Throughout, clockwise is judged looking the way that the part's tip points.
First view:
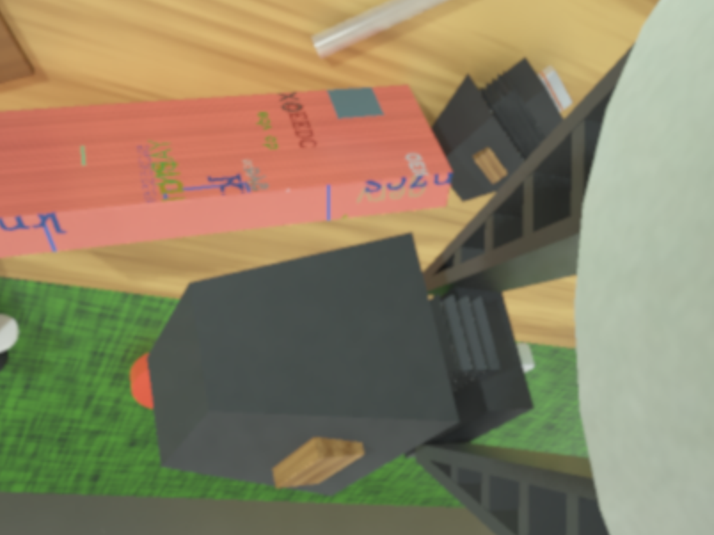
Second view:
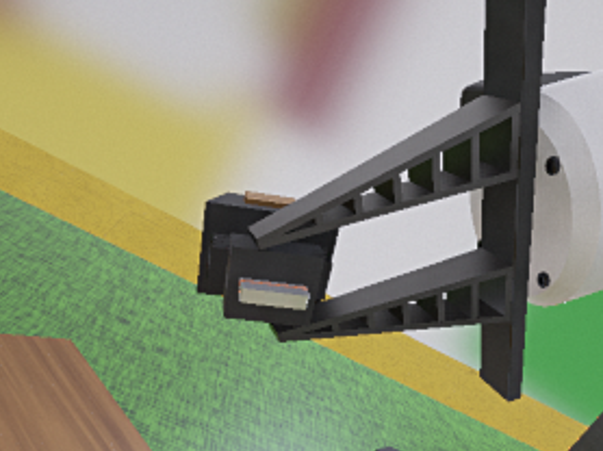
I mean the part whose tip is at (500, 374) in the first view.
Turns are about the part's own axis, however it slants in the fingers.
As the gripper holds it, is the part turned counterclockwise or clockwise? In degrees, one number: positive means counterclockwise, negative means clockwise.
21

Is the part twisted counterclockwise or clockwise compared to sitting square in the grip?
Counterclockwise
